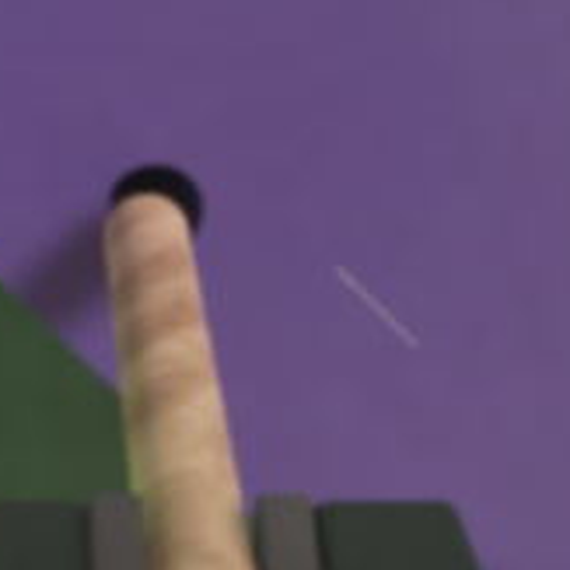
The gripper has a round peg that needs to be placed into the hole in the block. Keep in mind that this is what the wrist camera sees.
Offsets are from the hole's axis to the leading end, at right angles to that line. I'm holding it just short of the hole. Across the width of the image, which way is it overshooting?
To the left.
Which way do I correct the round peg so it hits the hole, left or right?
right
